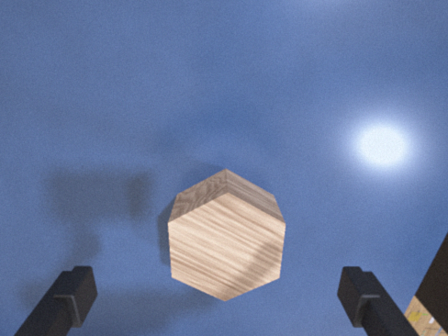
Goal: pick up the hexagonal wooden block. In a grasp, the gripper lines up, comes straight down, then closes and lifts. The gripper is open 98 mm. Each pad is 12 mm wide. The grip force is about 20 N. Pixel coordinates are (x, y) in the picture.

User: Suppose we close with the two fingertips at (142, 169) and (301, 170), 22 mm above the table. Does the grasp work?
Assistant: No.
